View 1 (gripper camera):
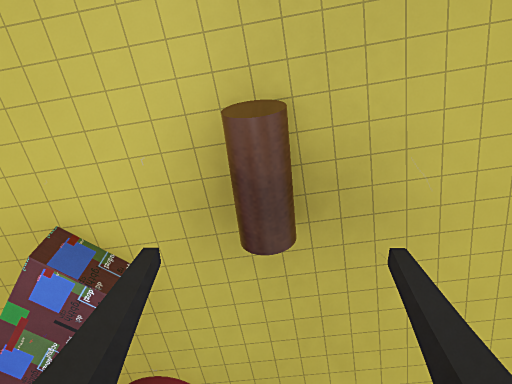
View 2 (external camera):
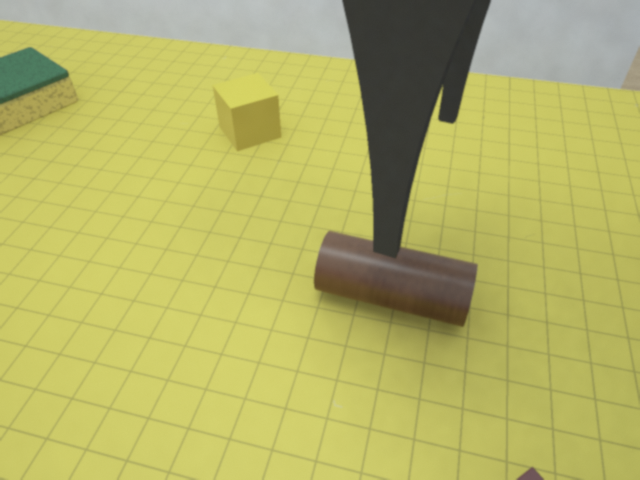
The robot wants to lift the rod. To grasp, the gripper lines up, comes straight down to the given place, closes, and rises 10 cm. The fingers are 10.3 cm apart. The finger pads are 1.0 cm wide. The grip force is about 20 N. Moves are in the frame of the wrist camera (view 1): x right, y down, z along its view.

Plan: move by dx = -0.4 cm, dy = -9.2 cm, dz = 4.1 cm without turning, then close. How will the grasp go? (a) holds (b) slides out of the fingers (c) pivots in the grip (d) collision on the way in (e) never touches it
e

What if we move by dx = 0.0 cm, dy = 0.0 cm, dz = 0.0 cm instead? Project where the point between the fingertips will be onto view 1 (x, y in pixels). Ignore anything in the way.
(272, 254)

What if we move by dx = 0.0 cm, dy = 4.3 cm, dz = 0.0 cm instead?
(272, 349)

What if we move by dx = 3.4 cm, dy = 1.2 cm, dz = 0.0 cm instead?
(348, 282)

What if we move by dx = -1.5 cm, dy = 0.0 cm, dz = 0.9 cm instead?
(240, 251)

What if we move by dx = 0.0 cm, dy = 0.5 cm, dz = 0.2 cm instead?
(272, 265)

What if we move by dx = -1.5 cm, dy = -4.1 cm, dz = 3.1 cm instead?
(242, 167)

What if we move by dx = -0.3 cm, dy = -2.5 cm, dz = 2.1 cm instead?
(264, 198)

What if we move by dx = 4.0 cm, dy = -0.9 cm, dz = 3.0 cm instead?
(346, 228)
